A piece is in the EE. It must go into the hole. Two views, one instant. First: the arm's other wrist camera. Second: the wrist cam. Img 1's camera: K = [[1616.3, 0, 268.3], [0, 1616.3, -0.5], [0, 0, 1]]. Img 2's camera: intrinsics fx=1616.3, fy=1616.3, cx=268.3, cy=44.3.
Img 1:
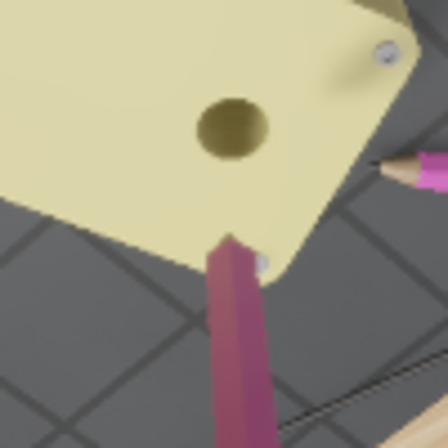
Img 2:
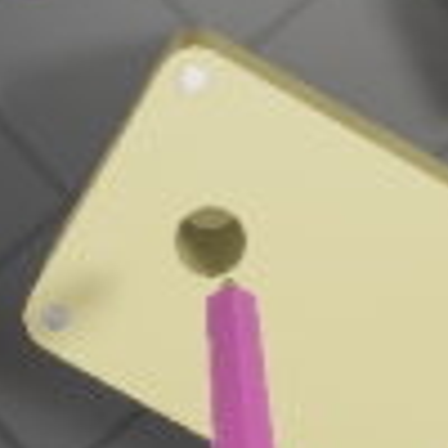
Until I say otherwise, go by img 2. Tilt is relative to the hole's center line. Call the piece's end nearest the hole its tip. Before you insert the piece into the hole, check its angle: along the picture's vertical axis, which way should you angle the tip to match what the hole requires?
Down
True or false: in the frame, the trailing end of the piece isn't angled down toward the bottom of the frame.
False
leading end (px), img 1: (228, 234)
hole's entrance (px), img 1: (232, 129)
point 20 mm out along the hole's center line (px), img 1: (241, 199)
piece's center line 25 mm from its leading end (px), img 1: (235, 311)
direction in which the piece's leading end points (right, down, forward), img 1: [-0.06, -0.28, 0.96]
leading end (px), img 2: (228, 279)
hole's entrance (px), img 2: (210, 242)
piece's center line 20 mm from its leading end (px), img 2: (234, 339)
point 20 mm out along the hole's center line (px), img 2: (210, 267)
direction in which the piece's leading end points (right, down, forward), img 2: [-0.06, -0.28, 0.96]
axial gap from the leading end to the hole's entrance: 29 mm
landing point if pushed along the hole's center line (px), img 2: (226, 241)
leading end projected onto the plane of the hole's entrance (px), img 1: (216, 131)
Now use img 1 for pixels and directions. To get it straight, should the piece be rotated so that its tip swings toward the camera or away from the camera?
Toward the camera
